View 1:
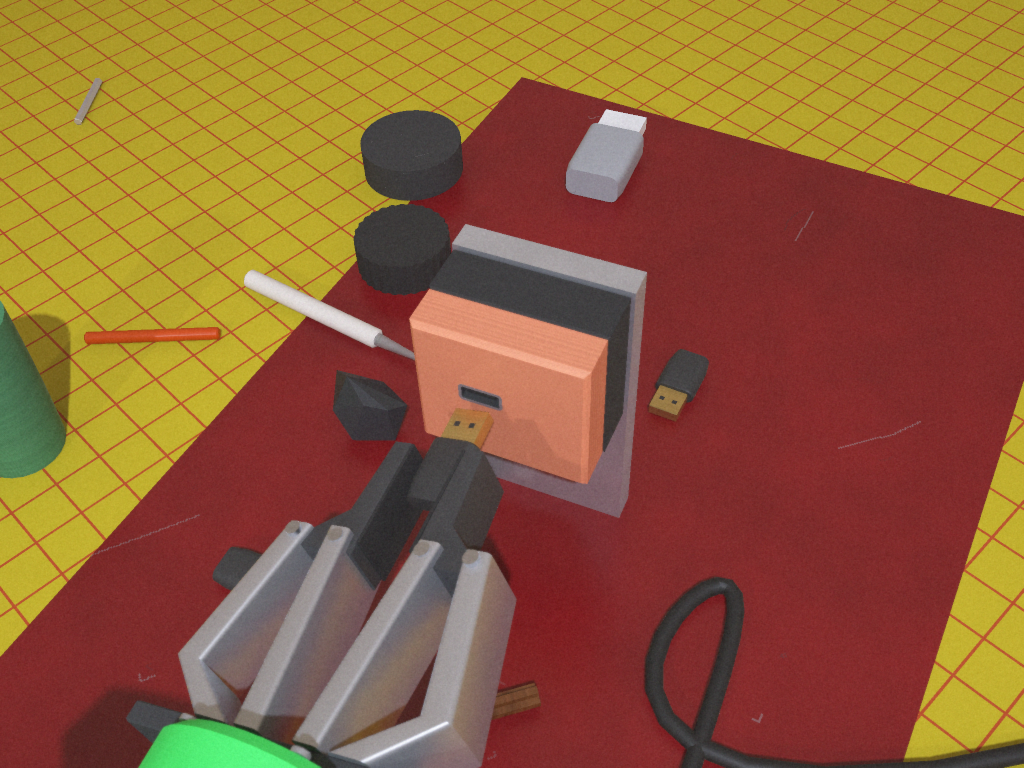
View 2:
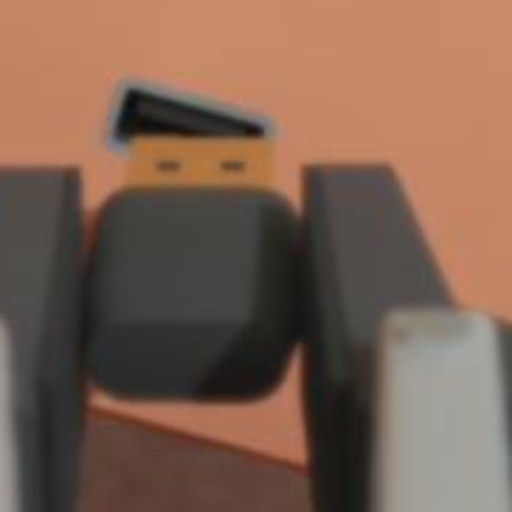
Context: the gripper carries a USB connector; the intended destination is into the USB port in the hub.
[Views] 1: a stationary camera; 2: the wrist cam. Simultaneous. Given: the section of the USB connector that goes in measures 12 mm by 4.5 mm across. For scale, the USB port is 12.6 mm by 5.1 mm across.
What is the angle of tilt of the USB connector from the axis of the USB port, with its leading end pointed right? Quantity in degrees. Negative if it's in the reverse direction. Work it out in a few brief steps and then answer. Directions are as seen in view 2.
Leading end at [203, 161]
30 mm back along its center line: [188, 339]
If it were straight, that would be at [203, 293]
The difference has a component of 14.8 px left
At about 14.06 px/mm, that's 14.8 / 14.06 = 1.1 mm
Its rear end leans asin(1.1 / 30) = 2° that way, so its leading end points right
Answer: +2
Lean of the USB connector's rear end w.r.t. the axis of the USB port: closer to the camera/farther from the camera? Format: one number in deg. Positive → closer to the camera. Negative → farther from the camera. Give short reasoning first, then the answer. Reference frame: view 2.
If it were straight, the USB connector would be seen about 18° from end-on
It's seen about 25° from end-on
Its rear end leans 25 - 18 = 7° farther from the camera, so its leading end points closer to the camera
Answer: -7
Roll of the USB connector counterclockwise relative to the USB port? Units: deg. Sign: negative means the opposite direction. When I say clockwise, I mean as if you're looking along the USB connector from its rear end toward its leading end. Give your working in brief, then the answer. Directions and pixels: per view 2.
Across its leading end, its midline runs from [131, 160] to [274, 161]
Matched to the USB port, that would run from [134, 141] to [271, 181]
So it's rolled about 17° counterclockwise
Answer: +17
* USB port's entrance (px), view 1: [480, 397]
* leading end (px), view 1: [475, 414]
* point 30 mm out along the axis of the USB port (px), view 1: [437, 470]
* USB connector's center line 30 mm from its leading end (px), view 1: [432, 496]
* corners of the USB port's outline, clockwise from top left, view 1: [460, 385], [498, 397], [499, 408], [461, 396]
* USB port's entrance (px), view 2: [188, 133]
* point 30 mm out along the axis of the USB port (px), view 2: [186, 255]
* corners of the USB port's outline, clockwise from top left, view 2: [127, 85], [267, 126], [249, 180], [110, 140]
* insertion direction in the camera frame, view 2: [0.01, -0.29, 0.96]
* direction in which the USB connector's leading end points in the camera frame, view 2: [0.05, -0.40, 0.91]
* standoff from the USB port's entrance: 6.6 mm
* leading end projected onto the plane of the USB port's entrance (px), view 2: [203, 137]
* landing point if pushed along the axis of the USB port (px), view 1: [484, 398]
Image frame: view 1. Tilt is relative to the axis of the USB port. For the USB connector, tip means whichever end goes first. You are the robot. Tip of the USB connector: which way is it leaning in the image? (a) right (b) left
b
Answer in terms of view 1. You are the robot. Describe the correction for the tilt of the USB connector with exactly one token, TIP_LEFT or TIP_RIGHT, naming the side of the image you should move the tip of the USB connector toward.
TIP_RIGHT
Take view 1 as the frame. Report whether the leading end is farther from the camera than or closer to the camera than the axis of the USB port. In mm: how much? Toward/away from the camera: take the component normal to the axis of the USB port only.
closer, 0.5 mm
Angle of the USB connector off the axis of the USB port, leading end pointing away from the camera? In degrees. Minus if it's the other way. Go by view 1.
-7
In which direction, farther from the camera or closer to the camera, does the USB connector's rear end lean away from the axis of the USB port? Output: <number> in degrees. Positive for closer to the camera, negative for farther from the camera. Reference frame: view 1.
-7
